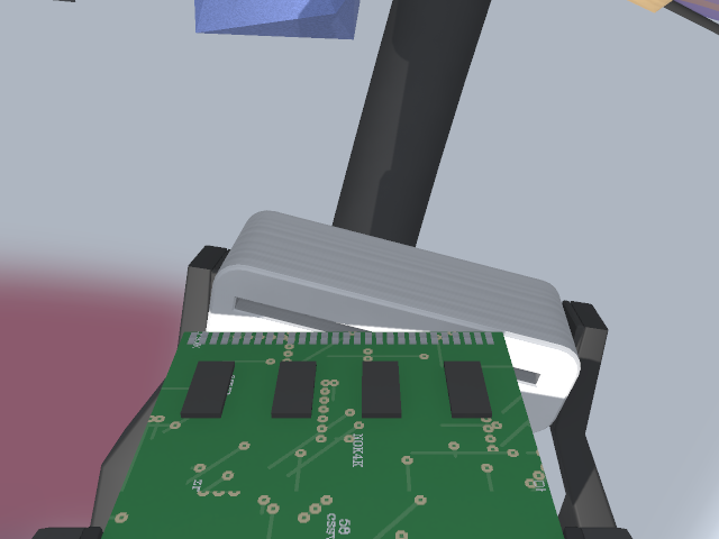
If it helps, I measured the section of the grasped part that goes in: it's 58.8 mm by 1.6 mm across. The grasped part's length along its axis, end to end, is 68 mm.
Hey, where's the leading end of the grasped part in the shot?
[343, 334]
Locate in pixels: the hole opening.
[388, 342]
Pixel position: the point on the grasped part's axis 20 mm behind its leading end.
[339, 409]
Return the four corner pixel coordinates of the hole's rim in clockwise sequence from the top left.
[235, 298], [541, 375], [536, 385], [234, 309]
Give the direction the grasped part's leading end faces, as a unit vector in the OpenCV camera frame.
[0.00, -0.51, 0.86]
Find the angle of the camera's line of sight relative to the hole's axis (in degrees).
36
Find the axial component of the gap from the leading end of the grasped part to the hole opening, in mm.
2.7
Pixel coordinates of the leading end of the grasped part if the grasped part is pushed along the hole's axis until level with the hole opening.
[345, 326]
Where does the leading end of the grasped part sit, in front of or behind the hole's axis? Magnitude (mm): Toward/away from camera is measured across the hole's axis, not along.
2.3 mm in front
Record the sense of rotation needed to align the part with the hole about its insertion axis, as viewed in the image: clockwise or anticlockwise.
clockwise
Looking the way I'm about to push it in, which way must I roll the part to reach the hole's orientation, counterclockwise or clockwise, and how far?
Clockwise, 14°.
